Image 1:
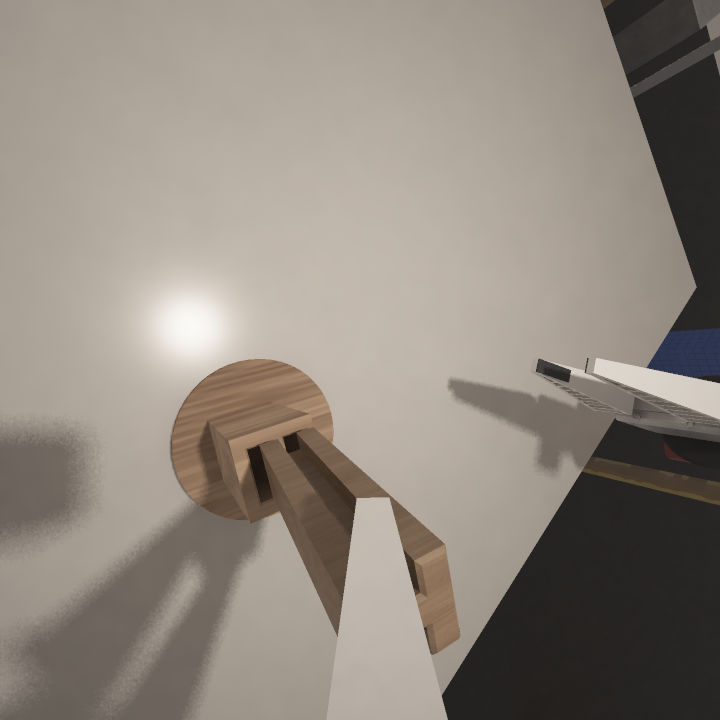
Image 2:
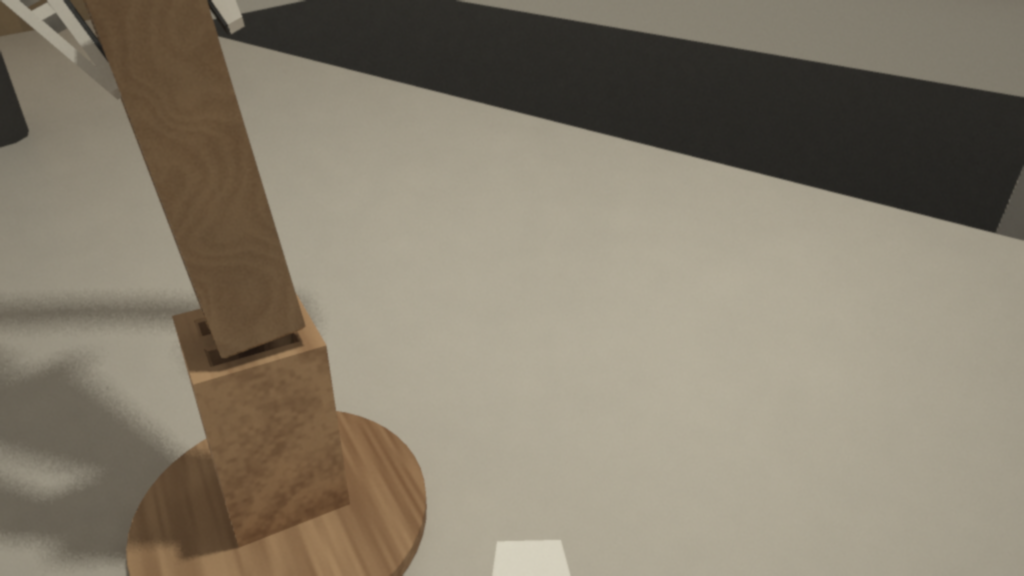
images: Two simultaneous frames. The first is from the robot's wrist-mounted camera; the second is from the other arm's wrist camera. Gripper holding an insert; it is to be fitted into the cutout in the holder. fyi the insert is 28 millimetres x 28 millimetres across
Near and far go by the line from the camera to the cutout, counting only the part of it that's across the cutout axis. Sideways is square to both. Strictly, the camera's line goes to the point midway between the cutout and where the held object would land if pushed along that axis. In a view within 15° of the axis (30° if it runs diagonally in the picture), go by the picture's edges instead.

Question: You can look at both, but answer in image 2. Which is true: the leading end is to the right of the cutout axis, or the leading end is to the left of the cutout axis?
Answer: right
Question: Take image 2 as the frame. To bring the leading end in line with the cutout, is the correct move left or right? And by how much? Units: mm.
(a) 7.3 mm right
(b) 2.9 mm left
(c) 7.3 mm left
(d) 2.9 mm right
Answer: b
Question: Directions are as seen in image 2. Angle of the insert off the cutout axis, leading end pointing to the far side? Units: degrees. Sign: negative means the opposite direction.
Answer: -6
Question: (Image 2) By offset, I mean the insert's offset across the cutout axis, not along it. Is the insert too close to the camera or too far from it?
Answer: Too close
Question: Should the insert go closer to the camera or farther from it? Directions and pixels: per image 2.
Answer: Farther
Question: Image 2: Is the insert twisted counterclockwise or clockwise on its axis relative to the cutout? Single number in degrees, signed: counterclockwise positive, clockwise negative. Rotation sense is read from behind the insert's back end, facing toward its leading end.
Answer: +1
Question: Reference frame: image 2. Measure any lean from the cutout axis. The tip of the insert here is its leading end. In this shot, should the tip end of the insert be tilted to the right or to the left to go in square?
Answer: It should be tilted to the left.
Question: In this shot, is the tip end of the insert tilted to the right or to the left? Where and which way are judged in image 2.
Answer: It's tilted to the right.
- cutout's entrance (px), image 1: (281, 466)
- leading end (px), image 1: (292, 460)
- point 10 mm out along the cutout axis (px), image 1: (287, 471)
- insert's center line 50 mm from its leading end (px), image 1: (323, 503)
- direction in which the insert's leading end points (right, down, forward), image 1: [-0.41, -0.11, 0.91]
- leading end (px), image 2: (255, 327)
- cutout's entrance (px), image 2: (247, 330)
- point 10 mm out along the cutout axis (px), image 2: (241, 306)
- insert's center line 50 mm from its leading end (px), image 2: (209, 192)
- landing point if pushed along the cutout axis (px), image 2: (257, 336)
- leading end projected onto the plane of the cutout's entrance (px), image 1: (290, 458)
